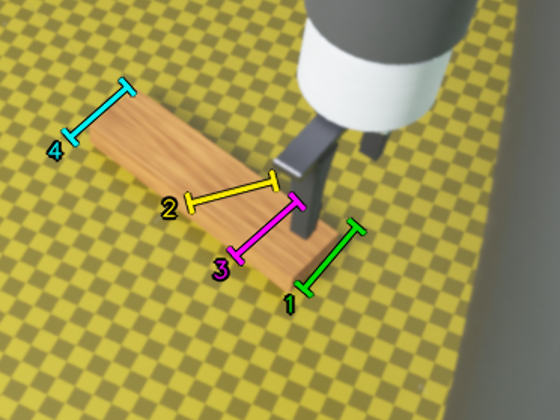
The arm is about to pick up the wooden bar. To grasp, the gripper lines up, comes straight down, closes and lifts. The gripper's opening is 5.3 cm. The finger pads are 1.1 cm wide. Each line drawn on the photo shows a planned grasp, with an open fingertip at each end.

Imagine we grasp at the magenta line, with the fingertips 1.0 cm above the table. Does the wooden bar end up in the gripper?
Yes.
